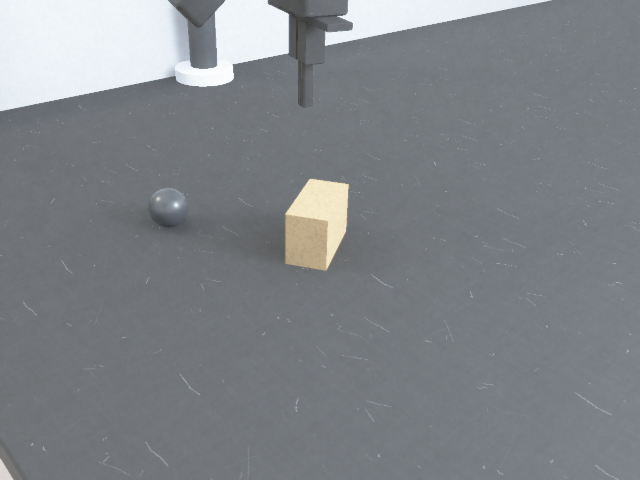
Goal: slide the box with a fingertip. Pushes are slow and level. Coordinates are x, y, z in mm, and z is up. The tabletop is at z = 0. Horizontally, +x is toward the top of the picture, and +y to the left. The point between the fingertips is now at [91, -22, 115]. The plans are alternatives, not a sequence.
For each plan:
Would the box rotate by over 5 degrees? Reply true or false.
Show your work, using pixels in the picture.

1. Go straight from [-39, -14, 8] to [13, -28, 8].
Center of mass: [317, 223]
Path: [289, 290] to [308, 255]
Looking along the push, its line passes 1 mm right of the center of mass.
That leaves almost no lever to turn it.
Answer: false

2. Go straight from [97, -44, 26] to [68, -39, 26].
Center of mass: [317, 223]
Path: [327, 193] to [322, 207]
The line of the push goes through the center of mass.
That leaves almost no lever to turn it.
Answer: false

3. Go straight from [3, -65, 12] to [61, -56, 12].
Center of mass: [317, 223]
Path: [353, 258] to [340, 224]
Looking along the push, its line passes 24 mm right of the center of mass.
Pushing on the right turns it counterclockwise.
Answer: true

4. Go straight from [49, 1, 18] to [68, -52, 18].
Center of mass: [317, 223]
Path: [277, 223] to [336, 215]
Looking along the push, its line passes 19 mm left of the center of mass.
Pushing on the left turns it clockwise.
Answer: true

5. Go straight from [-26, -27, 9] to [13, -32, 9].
Center of mass: [317, 223]
Path: [307, 280] to [313, 254]
The line of the push goes through the center of mass.
That leaves almost no lever to turn it.
Answer: false
